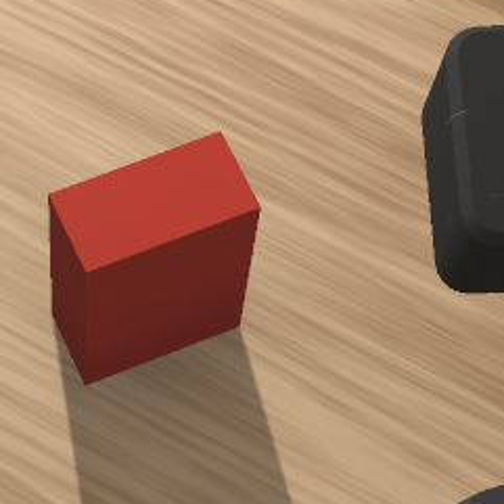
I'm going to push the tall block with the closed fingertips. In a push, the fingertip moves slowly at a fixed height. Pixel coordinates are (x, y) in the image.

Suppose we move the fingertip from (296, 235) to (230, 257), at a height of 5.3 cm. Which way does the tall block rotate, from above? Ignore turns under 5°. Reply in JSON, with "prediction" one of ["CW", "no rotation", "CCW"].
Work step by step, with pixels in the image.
In the image, it goes mostly left.
The center of mass is at (149, 264). Projected to the push's height, it's at (151, 247).
The push's line passes below the center of mass.
Pushing left, below the center of mass, turns it clockwise.
Answer: {"prediction": "CW"}
